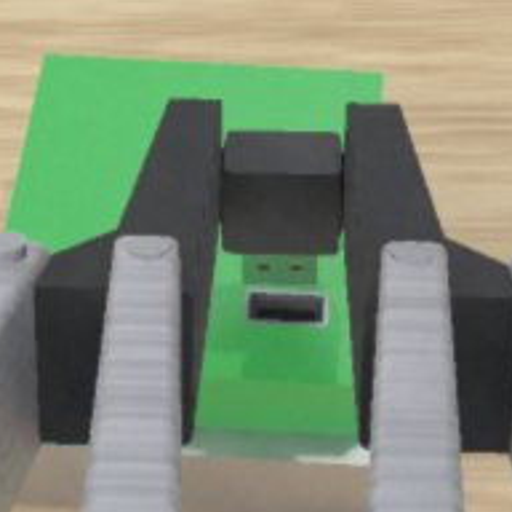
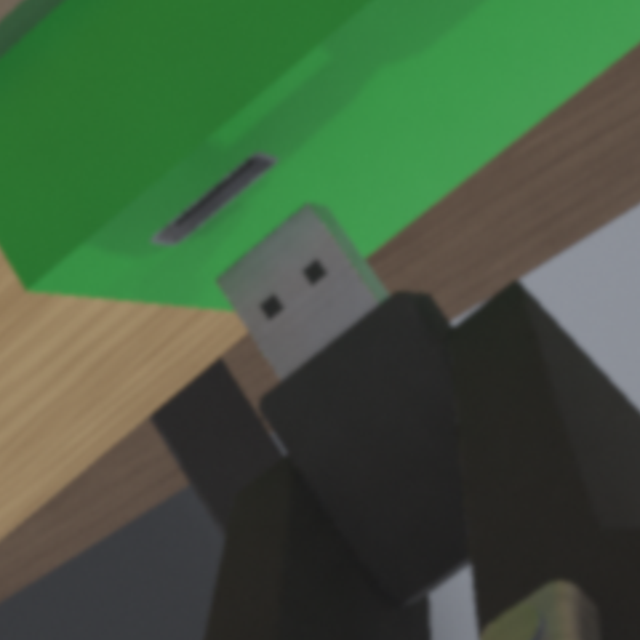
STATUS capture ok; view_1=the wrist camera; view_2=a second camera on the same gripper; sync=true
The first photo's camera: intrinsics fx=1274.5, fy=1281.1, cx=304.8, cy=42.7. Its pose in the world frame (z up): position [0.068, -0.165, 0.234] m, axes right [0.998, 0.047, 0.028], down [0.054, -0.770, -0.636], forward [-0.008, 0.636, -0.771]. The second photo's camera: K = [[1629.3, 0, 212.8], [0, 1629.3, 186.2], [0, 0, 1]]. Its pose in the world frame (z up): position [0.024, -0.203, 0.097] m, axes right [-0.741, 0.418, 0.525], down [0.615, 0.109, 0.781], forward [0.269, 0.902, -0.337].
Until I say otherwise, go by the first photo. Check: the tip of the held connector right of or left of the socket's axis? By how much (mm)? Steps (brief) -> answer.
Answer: Tip at (279, 273), socket at (286, 307)
Gap along the axis ≈ 5.6 mm
Pushed straight in, it lands at (279, 290)
Its miss has a component of 7.2 px left
Scale that way ≈ 6.12 px/mm
Offset = 7.2 / 6.12 = 1.2 mm
=> left, 1.2 mm
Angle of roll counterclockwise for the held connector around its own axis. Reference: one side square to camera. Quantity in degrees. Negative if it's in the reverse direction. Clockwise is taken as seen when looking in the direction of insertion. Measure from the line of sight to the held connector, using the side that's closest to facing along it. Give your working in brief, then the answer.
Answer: Across its tip, its midline runs from (242, 272) to (317, 274)
Square to the camera, that would run from (242, 272) to (317, 274)
So it's rolled about 0°
=> 0
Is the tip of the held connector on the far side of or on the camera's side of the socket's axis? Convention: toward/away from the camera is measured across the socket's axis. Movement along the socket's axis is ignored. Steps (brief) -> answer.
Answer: The first photo: tip at (279, 273), socket at (286, 307)
The second photo: tip at (269, 241), socket at (214, 199)
Let g be the gap along the axis, d the offset away from the first photo's camera, and s the offset to the right in the first photo
s ≈ -1.2 mm
In the first photo it looks 5.4 mm out along the axis: 0.47 g + 0.88 d + 0.01 s = 5.4
In the second photo it looks 6.1 mm out along the axis: 0.94 g + 0.31 d + 0.11 s = 6.1
Solving: g = 5.6 mm, d = 3.2 mm
=> far side
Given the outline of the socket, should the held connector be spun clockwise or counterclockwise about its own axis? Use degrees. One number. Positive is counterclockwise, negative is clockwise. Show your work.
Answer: Across its tip, its midline runs from (242, 272) to (317, 274)
Matched to the socket, that would run from (242, 271) to (317, 275)
So it's rolled about 2° counterclockwise
=> -2
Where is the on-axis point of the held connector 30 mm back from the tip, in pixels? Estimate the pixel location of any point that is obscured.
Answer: (282, 167)
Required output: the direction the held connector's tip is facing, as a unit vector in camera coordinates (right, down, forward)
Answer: [-0.03, 0.64, 0.77]
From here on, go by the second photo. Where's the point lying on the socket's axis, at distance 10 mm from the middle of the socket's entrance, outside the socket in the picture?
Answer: (272, 285)
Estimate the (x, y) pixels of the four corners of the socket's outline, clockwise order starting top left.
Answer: (154, 238), (253, 155), (274, 161), (177, 242)
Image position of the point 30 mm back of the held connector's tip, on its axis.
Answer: (454, 513)
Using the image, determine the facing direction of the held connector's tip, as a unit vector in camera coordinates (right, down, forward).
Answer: [-0.53, -0.78, 0.34]
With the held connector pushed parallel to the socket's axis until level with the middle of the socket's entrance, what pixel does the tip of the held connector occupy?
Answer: (238, 194)
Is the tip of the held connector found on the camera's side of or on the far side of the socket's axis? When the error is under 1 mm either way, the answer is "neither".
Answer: far side
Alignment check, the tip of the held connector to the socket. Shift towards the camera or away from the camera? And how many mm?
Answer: towards, 2.6 mm
